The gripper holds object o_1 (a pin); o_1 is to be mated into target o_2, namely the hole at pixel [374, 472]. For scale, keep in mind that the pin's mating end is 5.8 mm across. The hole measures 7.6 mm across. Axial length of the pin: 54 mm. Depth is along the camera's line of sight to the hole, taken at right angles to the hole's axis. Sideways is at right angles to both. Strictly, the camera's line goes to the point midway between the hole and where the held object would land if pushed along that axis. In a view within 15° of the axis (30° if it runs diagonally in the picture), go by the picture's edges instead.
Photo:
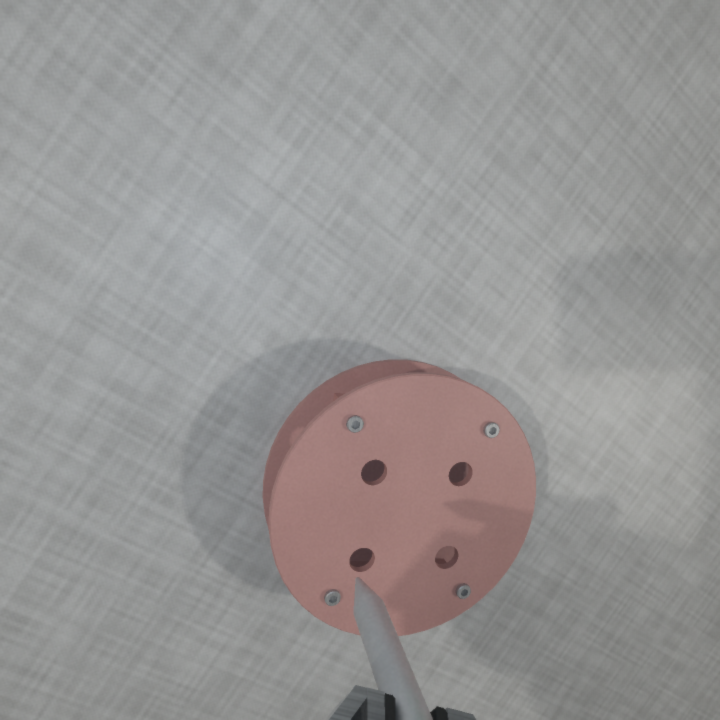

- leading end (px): [357, 578]
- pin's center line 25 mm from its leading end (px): [396, 683]
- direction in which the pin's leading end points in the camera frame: [-0.24, -0.24, 0.94]
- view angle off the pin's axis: 39 degrees
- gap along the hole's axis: 44 mm
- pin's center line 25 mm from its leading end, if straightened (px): [400, 676]
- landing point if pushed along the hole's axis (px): [316, 485]
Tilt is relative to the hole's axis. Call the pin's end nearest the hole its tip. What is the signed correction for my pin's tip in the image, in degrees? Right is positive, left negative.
-2°
